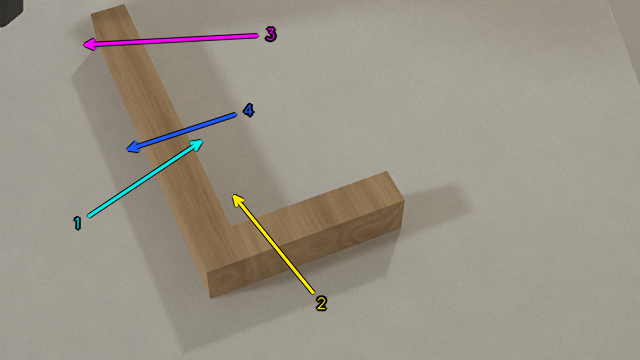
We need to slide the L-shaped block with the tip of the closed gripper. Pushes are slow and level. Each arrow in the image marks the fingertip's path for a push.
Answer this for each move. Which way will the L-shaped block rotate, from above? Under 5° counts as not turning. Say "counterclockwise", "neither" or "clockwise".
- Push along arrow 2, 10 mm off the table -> neither
